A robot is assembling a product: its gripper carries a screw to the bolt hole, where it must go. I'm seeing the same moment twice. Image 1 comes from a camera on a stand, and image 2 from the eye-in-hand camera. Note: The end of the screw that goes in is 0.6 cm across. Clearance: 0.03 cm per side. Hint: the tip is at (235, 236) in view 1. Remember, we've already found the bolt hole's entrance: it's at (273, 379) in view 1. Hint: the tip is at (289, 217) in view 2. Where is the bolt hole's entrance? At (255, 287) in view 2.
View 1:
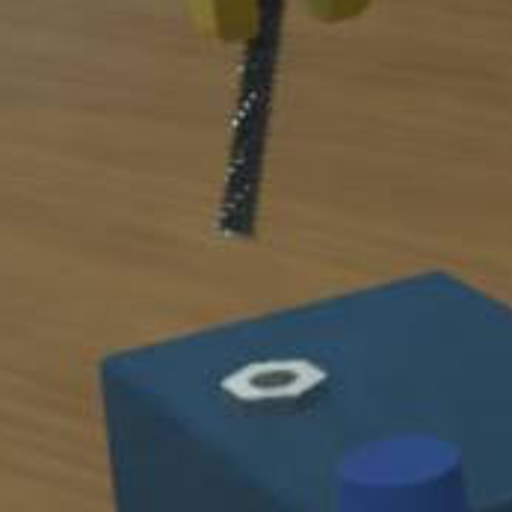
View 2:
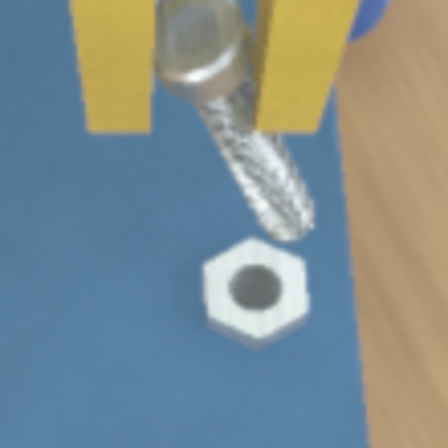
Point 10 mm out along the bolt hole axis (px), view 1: (266, 307)
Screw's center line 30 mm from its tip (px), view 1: (267, 8)
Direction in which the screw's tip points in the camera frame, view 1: [-0.13, 0.99, -0.08]
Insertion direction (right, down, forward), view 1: [0.07, 0.98, 0.21]
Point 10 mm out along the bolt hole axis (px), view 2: (262, 240)
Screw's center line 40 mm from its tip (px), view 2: (193, 34)
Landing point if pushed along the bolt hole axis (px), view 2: (273, 311)
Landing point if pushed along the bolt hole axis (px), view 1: (249, 375)

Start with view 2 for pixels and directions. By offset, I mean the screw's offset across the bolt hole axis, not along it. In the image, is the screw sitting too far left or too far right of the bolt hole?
Right

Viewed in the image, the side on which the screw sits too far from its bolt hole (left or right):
Right

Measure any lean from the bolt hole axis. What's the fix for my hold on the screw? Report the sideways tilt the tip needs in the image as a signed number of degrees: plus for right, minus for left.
-16°

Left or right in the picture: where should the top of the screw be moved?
Right

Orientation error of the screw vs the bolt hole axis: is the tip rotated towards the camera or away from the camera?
Away

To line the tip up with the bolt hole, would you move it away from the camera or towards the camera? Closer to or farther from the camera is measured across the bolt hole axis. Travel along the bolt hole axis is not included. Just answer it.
Away

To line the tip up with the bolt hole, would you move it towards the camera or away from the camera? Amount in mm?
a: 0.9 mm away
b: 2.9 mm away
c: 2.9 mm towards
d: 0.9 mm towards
b

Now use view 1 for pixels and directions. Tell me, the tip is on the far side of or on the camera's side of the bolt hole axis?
Far side
